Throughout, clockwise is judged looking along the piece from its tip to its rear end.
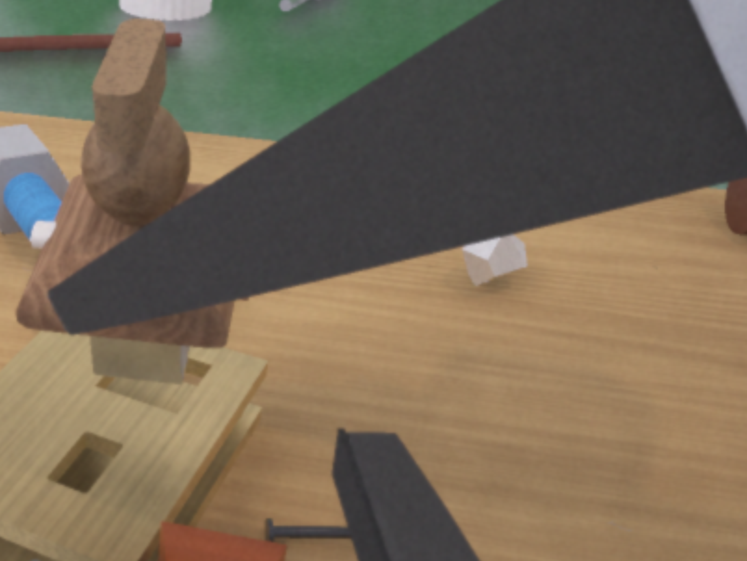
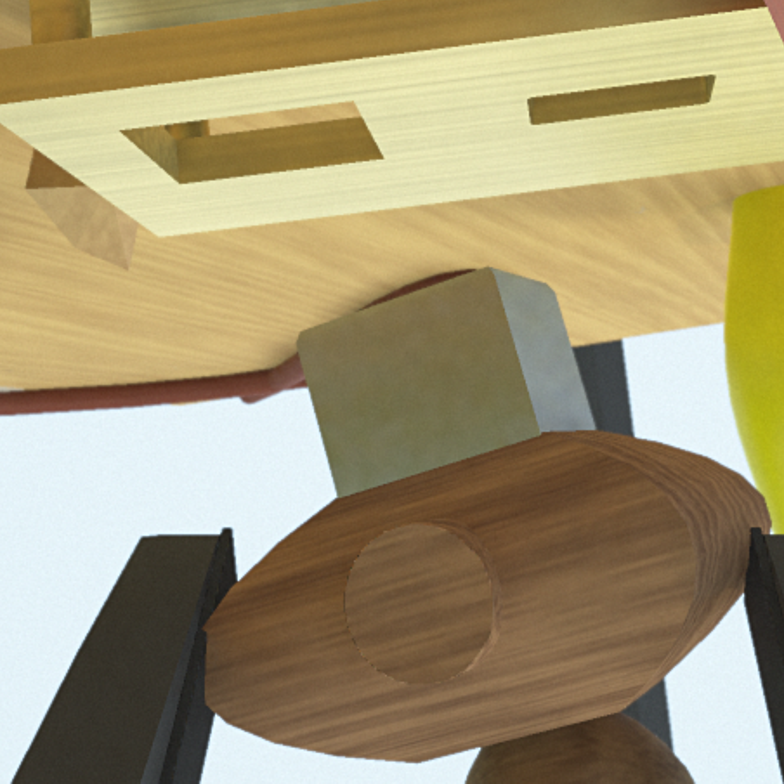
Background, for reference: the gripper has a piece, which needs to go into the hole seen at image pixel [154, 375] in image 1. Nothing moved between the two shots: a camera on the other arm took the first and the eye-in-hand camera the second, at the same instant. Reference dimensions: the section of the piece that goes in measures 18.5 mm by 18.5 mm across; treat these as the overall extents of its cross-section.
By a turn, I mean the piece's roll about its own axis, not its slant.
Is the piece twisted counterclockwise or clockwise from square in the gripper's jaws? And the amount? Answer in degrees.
19° clockwise
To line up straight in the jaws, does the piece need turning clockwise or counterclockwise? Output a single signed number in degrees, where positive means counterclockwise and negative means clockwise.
19
